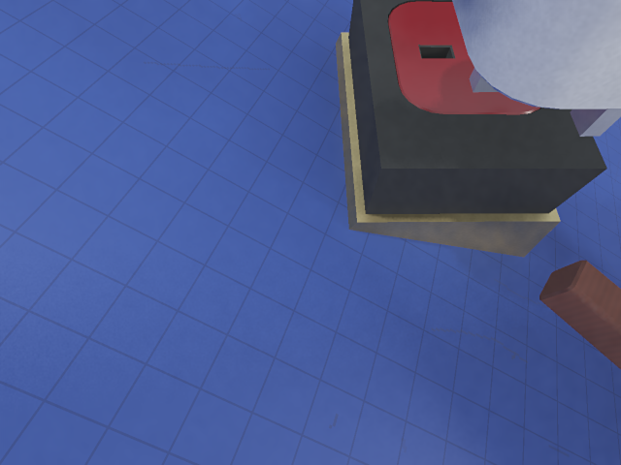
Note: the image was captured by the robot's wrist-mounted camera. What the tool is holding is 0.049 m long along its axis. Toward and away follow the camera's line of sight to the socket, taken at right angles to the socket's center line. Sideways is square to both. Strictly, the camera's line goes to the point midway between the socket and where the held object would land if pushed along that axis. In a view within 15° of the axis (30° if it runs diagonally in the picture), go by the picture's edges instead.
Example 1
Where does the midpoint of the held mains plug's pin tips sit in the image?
[522, 86]
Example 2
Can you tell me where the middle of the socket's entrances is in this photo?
[464, 52]
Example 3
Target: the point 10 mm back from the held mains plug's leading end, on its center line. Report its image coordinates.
[550, 46]
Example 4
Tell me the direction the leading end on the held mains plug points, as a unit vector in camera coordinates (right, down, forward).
[-0.01, 0.43, 0.90]
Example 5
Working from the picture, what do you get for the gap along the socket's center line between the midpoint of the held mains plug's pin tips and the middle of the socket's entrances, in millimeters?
10.7
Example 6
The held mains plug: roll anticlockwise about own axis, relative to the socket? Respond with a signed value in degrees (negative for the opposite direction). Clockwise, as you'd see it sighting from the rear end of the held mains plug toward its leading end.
0
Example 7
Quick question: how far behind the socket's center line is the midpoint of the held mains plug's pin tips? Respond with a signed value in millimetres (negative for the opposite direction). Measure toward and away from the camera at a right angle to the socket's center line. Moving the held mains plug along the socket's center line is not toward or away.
-18.6
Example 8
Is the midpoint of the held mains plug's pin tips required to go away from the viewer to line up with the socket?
yes
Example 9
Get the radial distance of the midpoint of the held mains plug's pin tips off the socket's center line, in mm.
24.6
